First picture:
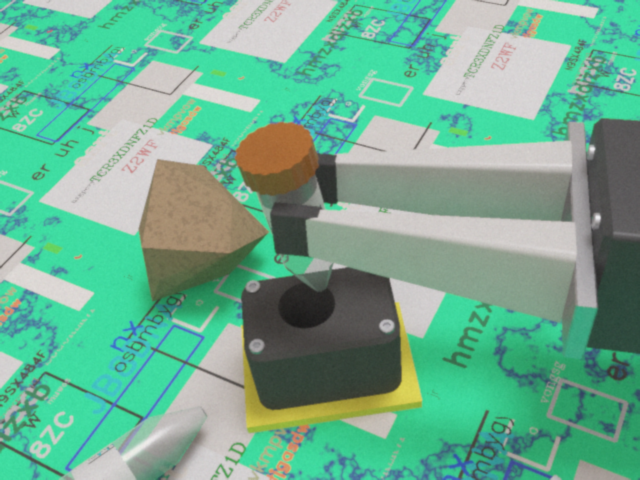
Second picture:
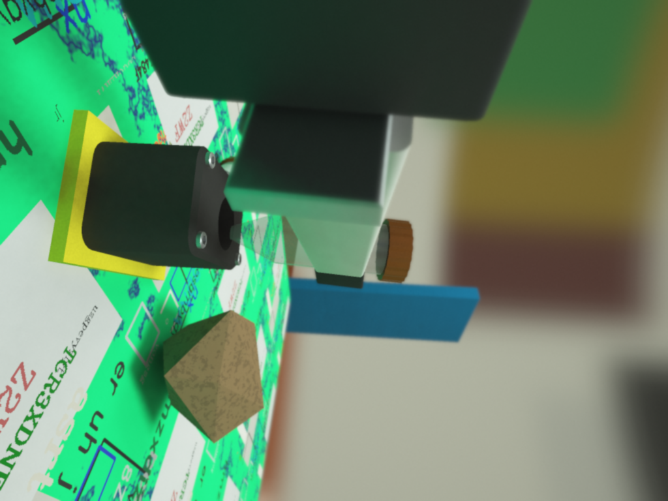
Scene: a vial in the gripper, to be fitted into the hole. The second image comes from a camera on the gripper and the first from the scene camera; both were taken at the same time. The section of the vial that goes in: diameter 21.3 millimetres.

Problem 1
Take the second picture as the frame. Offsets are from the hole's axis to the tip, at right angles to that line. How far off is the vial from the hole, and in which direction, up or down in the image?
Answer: 3.5 mm down
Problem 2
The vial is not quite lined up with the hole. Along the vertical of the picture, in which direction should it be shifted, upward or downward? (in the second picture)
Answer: Upward
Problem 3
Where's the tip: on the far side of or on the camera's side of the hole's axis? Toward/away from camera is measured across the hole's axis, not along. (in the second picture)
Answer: camera's side
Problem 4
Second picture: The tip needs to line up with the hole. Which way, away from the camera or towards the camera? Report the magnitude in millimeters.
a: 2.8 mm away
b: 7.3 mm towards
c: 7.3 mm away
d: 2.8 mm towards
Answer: c
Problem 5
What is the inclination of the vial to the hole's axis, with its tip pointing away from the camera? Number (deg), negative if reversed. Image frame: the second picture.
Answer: -6
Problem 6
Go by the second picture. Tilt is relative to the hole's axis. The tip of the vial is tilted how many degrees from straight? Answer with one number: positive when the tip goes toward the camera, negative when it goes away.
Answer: +6°
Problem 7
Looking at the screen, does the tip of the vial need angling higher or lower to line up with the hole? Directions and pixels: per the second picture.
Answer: Lower
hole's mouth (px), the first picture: [306, 304]
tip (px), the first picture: [320, 286]
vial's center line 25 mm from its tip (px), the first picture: [306, 244]
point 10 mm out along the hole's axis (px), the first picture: [303, 289]
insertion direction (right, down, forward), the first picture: [0.10, 0.67, 0.74]
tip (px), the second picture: [231, 232]
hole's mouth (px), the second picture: [226, 223]
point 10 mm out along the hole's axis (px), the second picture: [249, 225]
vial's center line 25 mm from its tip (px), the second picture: [292, 239]
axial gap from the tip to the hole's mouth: 4.3 mm
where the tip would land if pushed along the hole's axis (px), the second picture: [221, 232]
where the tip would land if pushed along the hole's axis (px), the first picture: [321, 292]
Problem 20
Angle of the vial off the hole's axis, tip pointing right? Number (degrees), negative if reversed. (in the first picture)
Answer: +6
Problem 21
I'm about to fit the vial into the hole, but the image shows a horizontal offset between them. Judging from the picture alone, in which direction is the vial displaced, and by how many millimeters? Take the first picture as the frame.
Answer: Right, 6.6 mm.
